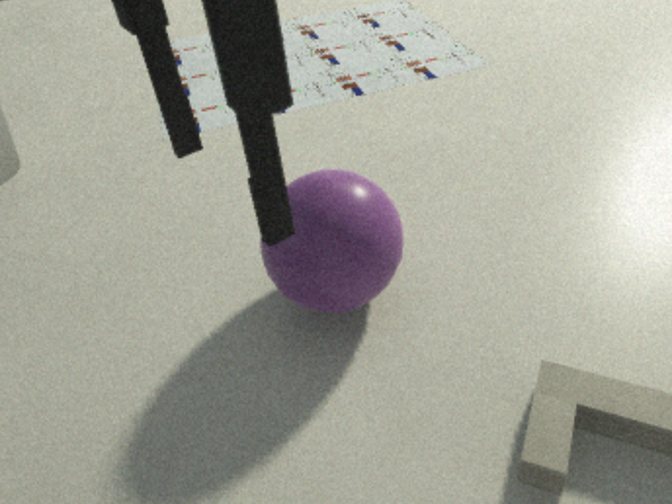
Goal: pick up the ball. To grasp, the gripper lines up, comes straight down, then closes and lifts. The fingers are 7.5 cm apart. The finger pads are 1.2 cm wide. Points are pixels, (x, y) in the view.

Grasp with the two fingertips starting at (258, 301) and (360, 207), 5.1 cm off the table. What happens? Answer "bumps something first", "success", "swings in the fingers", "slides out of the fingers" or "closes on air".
bumps something first
